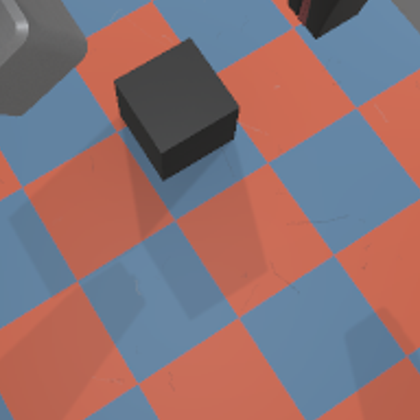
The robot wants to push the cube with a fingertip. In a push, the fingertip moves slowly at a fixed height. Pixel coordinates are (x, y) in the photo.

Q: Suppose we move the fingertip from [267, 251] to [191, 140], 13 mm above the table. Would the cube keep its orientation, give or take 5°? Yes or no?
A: Yes
